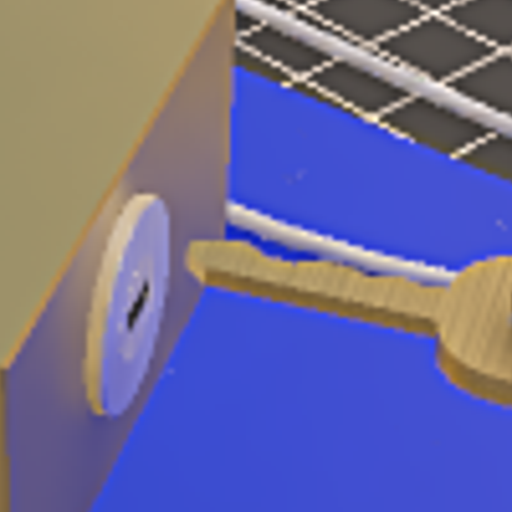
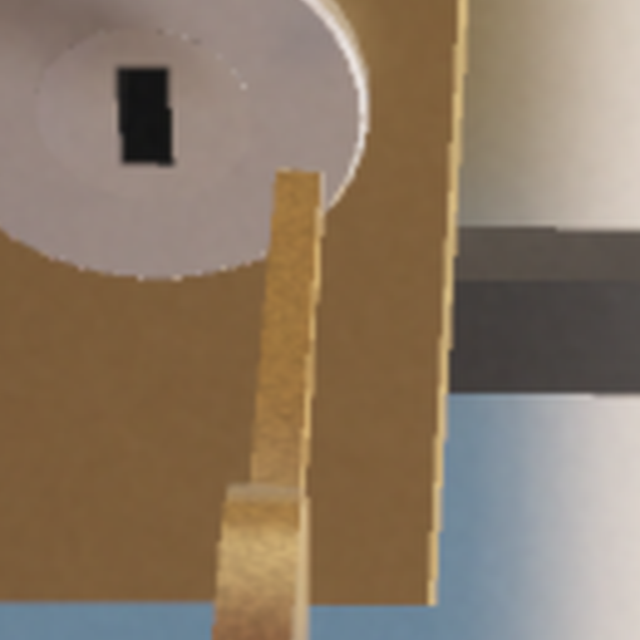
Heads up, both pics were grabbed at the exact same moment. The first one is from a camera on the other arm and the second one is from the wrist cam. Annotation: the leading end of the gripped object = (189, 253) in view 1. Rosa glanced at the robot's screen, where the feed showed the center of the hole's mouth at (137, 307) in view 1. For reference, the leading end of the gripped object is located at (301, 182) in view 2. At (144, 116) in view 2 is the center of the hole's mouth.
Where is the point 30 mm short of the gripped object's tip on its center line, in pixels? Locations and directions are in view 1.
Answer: (440, 311)
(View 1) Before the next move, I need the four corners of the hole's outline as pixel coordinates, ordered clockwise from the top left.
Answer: (147, 278), (146, 300), (127, 335), (128, 314)
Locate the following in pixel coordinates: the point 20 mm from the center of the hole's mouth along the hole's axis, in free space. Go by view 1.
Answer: (300, 340)
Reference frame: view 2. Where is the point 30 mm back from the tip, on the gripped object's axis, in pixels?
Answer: (272, 567)
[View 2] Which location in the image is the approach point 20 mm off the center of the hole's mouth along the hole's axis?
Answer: (128, 349)
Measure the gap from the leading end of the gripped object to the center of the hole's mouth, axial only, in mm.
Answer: 6.2 mm
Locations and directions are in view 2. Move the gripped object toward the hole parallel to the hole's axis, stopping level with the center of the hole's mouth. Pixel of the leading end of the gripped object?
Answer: (301, 114)
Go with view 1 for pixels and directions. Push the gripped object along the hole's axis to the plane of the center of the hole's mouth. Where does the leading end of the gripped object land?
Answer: (138, 243)
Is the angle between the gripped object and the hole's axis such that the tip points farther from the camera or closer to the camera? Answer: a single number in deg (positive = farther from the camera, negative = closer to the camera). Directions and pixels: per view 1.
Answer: -2
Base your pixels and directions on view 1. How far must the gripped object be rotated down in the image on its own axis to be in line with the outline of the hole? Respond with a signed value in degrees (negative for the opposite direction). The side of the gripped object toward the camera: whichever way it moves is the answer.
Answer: 0
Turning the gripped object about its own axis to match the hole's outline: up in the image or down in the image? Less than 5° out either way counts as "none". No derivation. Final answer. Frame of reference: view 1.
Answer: none
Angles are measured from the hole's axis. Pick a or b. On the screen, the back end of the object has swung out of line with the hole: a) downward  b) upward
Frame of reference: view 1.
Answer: a
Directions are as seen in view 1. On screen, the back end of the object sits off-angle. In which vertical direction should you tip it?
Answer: Up
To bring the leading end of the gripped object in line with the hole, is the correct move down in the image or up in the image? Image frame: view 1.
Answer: Down
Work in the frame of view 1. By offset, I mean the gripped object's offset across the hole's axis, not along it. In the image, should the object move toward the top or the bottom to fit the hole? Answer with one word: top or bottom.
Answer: bottom
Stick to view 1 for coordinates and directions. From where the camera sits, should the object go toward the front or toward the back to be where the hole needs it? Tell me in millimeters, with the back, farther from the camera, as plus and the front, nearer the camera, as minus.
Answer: +5.9 mm
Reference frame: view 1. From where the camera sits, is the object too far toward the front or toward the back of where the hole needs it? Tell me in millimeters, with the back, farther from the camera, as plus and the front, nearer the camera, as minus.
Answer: -5.9 mm
